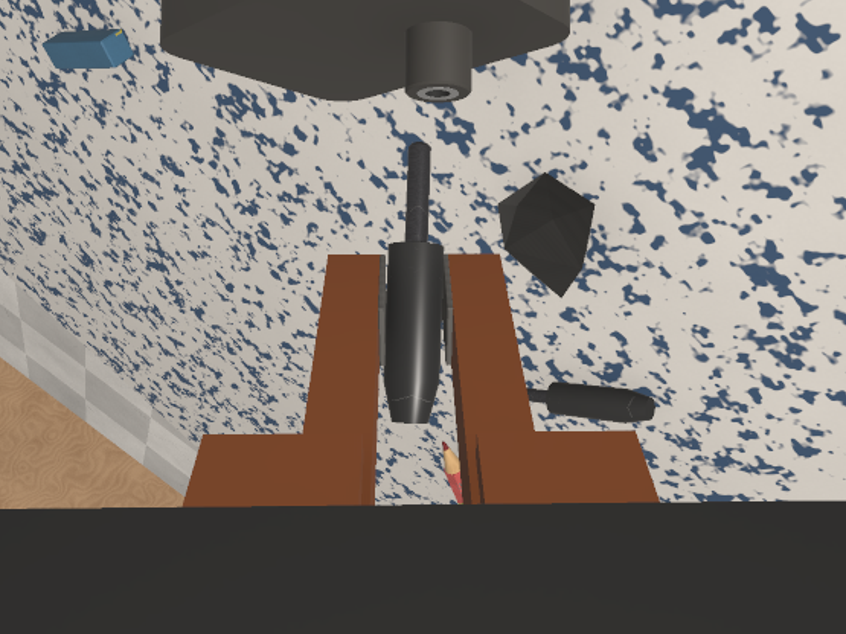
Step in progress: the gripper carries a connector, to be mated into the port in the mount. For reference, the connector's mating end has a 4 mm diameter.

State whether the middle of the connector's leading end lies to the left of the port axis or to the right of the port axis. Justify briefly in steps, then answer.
Tip at [419, 144], port at [438, 93]
Gap along the axis ≈ 8.8 mm
Pushed straight in, it lands at [420, 94]
Its miss has a component of 18.0 px to the left
Scale that way ≈ 5.71 px/mm
Offset = 18.0 / 5.71 = 3.2 mm
=> Left

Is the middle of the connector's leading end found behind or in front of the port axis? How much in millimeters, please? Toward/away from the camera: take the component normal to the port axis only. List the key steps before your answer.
Tip at [419, 144], port at [438, 93]
Gap along the axis ≈ 8.8 mm
Pushed straight in, it lands at [420, 94]
Its miss has a component of 1.0 px away from the viewer
Scale that way ≈ 1.73 px/mm
Offset = 1.0 / 1.73 = 0.6 mm
=> Behind, 0.6 mm

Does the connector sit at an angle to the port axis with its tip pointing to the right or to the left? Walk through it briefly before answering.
Tip at [419, 144]
30 mm back along its center line: [413, 315]
If it were straight, that would be at [418, 315]
The difference has a component of 5.2 px to the left
At about 5.82 px/mm, that's 5.2 / 5.82 = 0.9 mm
Its rear end leans asin(0.9 / 30) = 2° that way, so its tip points to the right
=> Right

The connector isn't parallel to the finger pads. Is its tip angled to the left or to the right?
Right
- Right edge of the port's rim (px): [450, 93]
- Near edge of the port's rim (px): [438, 89]
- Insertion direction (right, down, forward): [0.01, -1.00, 0.07]
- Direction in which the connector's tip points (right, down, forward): [0.04, -0.99, 0.10]
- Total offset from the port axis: 3.2 mm
